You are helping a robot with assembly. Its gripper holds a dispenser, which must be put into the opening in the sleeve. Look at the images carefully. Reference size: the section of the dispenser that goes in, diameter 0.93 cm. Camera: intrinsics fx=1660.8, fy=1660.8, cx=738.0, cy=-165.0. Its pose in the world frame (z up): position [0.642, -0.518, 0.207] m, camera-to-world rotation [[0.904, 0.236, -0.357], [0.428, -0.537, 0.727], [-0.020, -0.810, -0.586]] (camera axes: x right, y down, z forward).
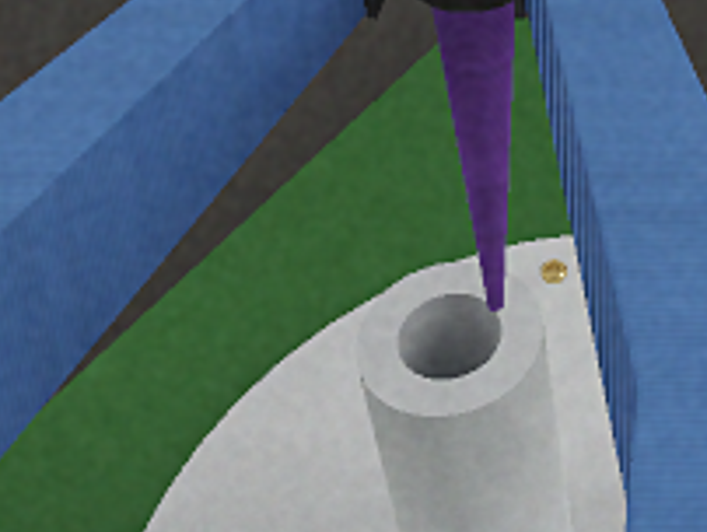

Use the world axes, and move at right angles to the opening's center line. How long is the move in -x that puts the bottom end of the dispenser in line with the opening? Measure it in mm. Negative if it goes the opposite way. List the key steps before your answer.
Move right ≈ -5.9 mm, along [0.76, 0.65, 0.00]
Move away from the camera ≈ 4.2 mm, along [-0.65, 0.76, 0.00]
x: -5.9 × 0.76 + 4.2 × -0.65 = -7.2 mm
Final answer: 7.2
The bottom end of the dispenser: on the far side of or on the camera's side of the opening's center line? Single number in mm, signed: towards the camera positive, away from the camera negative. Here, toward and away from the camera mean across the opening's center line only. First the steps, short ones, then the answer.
Tip at x=495, y=306, opening at x=449, y=335
Gap along the axis ≈ 8.5 mm
Pushed straight in, it lands at x=503, y=352
Its miss has a component of 28.2 px towards the camera
Scale that way ≈ 6.74 px/mm
Offset = 28.2 / 6.74 = 4.2 mm
Final answer: 4.2
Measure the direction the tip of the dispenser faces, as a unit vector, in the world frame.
[0.07, -0.20, -0.98]
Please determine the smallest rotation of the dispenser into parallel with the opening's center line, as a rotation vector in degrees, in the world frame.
[12, 4, 0]
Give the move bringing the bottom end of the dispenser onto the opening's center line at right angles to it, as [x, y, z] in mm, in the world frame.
[-7.2, -0.7, 0.0]
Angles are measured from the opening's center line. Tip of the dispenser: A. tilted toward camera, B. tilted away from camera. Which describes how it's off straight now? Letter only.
A
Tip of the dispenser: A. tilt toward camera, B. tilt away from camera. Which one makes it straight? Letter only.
B
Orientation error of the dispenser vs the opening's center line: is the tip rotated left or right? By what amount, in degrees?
4° left
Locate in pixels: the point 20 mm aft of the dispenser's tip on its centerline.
x=485, y=162
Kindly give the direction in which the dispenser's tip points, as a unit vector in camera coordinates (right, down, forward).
[0.00, 0.92, 0.40]
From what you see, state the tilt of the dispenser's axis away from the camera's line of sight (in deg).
51
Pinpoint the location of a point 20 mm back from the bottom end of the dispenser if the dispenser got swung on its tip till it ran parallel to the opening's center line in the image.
x=476, y=189
